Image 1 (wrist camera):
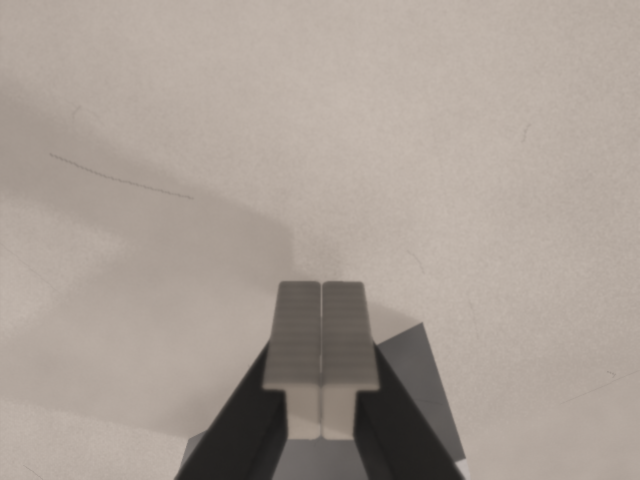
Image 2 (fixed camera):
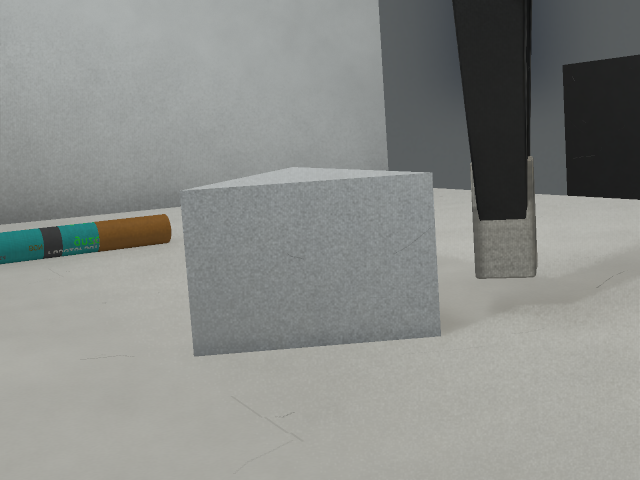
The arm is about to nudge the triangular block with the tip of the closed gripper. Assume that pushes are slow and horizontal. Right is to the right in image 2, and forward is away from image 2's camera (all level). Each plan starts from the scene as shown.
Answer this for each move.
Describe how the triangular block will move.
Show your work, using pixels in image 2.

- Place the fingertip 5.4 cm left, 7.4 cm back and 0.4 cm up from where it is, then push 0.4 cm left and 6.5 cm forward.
Center of mass: (306, 249)
Path: (323, 325) to (307, 278)
Looking along the push, its line passes 0.1 cm left of the center of mass.
That leaves almost no lever to turn it.
Answer: It slides along with almost no turn.

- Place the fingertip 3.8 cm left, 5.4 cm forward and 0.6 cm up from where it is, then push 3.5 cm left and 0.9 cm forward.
Center of mass: (306, 249)
Path: (367, 239) to (269, 242)
Looking along the push, its line passes 5.3 cm right of the center of mass.
Pushing on the right turns it counterclockwise.
Answer: It slides, and turns counterclockwise by about 25° (seen from above).

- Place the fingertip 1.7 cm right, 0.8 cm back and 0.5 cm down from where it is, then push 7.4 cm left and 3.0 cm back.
Center of mass: (306, 249)
Path: (573, 289) to (315, 328)
Looking along the push, its line passes 4.0 cm left of the center of mass.
Pushing on the left turns it clockwise.
Answer: It slides, and turns clockwise by about 40° (seen from above).
